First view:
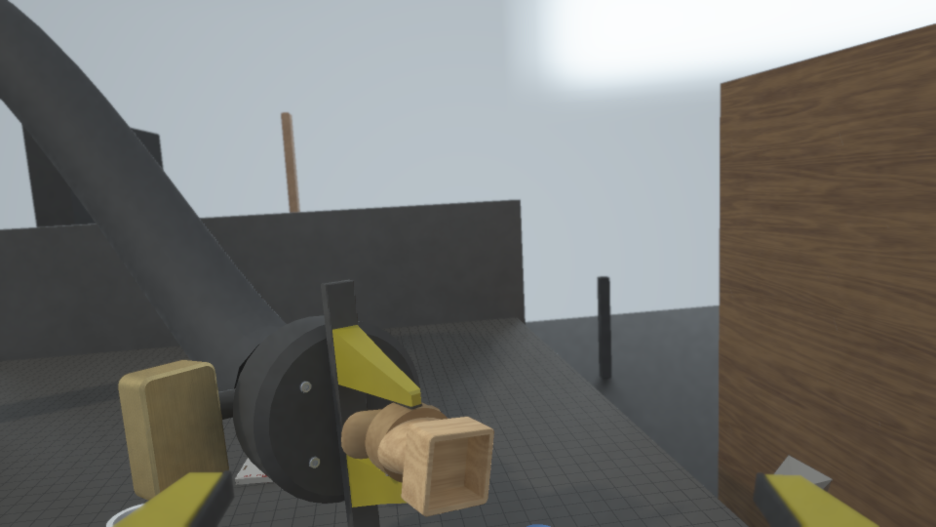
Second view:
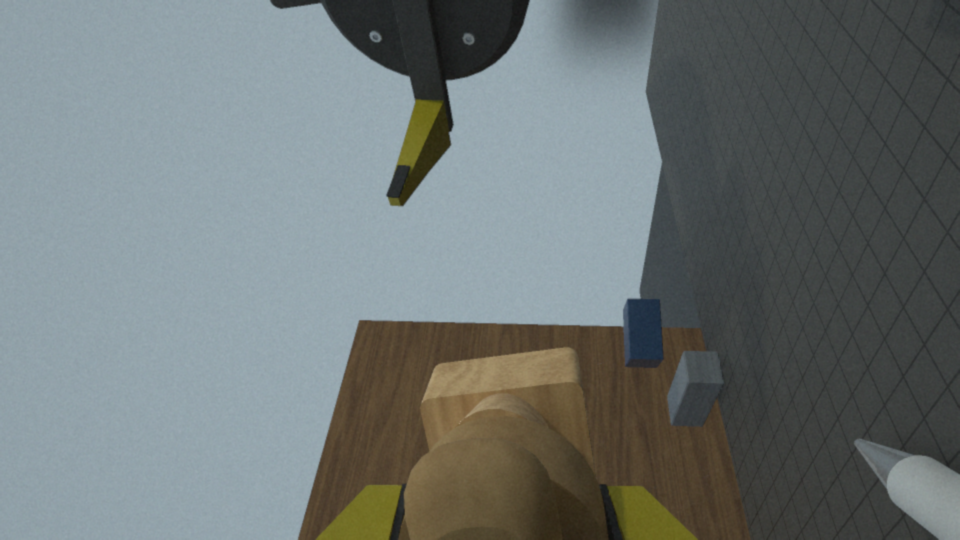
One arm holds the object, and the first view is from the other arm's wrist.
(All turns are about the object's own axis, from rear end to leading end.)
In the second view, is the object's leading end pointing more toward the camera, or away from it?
Away

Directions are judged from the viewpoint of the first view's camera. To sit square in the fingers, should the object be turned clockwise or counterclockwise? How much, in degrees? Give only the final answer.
10 deg counterclockwise

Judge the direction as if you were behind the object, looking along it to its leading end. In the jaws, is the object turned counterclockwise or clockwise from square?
Counterclockwise

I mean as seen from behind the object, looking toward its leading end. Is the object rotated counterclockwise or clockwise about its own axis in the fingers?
Counterclockwise

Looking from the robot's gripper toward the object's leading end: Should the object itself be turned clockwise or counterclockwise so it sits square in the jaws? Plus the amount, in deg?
10 deg clockwise
